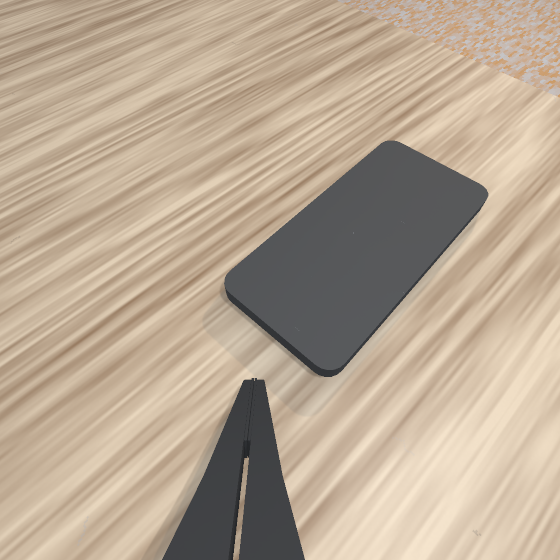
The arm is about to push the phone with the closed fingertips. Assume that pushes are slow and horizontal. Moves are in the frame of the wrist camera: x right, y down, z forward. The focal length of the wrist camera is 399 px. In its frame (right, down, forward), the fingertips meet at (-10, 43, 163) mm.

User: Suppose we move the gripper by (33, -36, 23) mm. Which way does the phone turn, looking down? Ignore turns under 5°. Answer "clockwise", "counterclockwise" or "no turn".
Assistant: no turn

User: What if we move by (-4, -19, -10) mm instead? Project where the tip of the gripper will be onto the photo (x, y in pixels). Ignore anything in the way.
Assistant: (241, 344)
